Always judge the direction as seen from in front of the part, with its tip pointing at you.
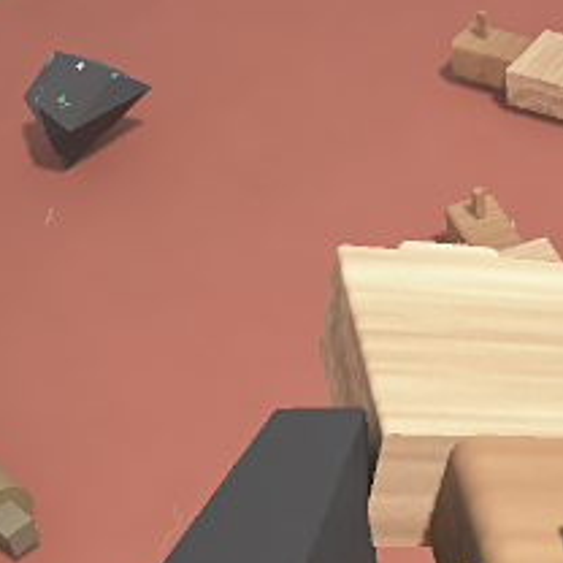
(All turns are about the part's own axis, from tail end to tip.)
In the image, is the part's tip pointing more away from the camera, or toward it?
Away
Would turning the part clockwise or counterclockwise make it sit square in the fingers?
Clockwise
